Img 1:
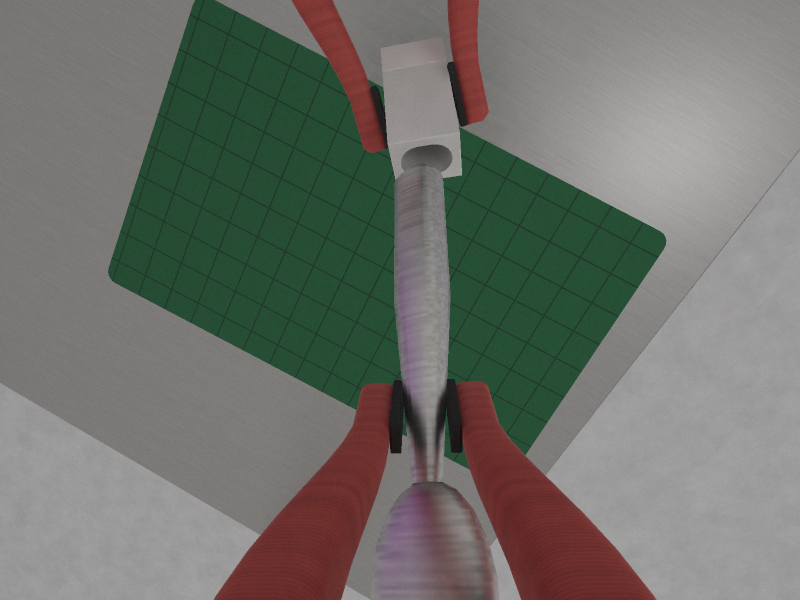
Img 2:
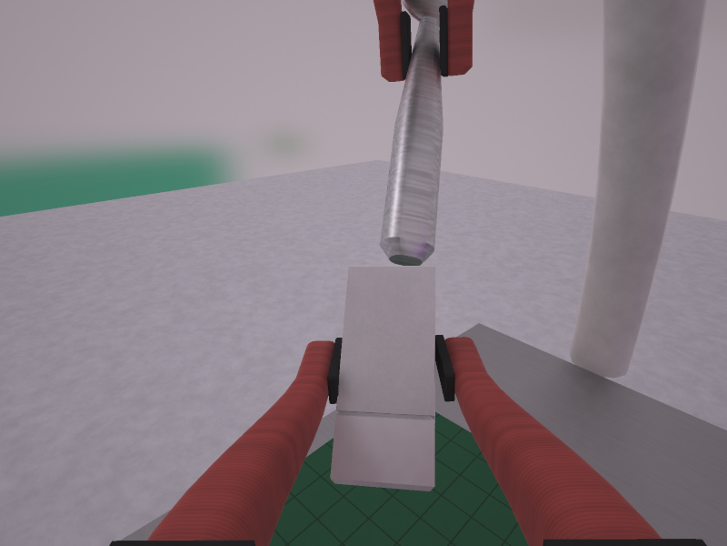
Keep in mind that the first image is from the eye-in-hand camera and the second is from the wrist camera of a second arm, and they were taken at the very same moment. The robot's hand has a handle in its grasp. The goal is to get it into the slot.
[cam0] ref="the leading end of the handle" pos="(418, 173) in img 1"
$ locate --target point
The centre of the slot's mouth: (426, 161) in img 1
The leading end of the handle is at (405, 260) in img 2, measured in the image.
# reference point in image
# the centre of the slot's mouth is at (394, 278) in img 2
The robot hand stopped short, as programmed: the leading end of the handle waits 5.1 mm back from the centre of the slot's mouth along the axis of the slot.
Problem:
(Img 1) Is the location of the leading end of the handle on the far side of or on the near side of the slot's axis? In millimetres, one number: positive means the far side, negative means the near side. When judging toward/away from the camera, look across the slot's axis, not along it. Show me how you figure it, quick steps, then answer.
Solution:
Img 1: leading end at (418, 173), slot at (426, 161)
Img 2: leading end at (405, 260), slot at (394, 278)
Let g be the gap along the axis, d the offset away from img 1's camera, and s the offset to the right in img 1
s ≈ -3.0 mm
In img 1 it looks 3.2 mm out along the axis: 0.69 g + 0.72 d + 0.01 s = 3.2
In img 2 it looks 5.0 mm out along the axis: 0.92 g - 0.38 d - 0.05 s = 5.0
Solving: g = 5.1 mm, d = -0.4 mm
=> -0.4
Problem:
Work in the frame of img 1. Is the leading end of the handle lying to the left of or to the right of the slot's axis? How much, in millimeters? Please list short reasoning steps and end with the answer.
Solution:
Leading end at (418, 173), slot at (426, 161)
Gap along the axis ≈ 5.1 mm
Pushed straight in, it lands at (417, 161)
Its miss has a component of 9.5 px left
Scale that way ≈ 3.15 px/mm
Offset = 9.5 / 3.15 = 3.0 mm
=> Left, 3.0 mm
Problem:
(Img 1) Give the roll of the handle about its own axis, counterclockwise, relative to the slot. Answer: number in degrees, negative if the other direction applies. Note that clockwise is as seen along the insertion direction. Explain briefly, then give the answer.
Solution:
Across its leading end, its midline runs from (405, 178) to (431, 167)
Matched to the slot, that would run from (404, 174) to (432, 171)
So it's rolled about 21° counterclockwise
=> 21
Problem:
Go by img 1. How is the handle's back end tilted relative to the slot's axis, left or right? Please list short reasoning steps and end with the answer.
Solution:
Leading end at (418, 173)
50 mm back along its center line: (422, 312)
If it were straight, that would be at (434, 312)
The difference has a component of 11.9 px left
At about 3.86 px/mm, that's 11.9 / 3.86 = 3.1 mm
Its back end leans asin(3.1 / 50) = 4° that way, so its leading end points right
=> Left
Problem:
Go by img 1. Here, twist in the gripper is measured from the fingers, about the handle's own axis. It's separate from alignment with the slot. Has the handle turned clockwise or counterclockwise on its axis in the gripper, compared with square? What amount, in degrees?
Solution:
Counterclockwise, 27 degrees
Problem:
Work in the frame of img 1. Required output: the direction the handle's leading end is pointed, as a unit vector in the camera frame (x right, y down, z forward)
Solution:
[0.00, -0.86, 0.51]
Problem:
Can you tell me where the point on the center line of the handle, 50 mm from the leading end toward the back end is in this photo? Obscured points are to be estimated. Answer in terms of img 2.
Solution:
(419, 117)
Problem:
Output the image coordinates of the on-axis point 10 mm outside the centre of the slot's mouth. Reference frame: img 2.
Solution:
(395, 245)
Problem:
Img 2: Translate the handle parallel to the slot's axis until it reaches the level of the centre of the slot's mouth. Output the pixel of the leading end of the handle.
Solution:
(405, 278)
